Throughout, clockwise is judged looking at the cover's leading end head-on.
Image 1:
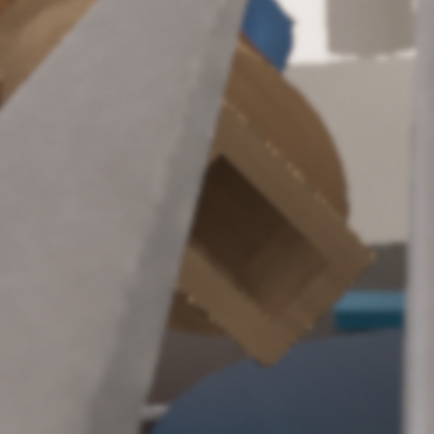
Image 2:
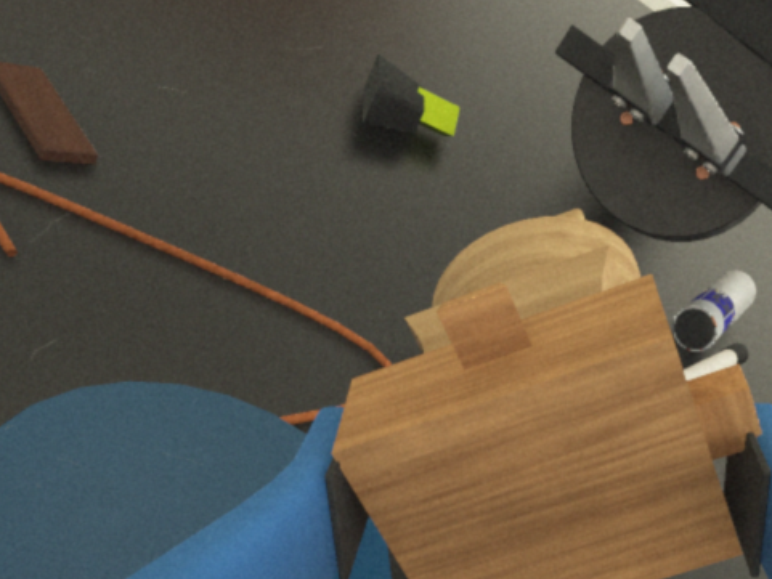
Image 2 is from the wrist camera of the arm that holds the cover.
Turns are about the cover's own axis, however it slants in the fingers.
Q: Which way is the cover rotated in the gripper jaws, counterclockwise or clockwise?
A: Clockwise
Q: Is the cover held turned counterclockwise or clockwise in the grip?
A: Clockwise
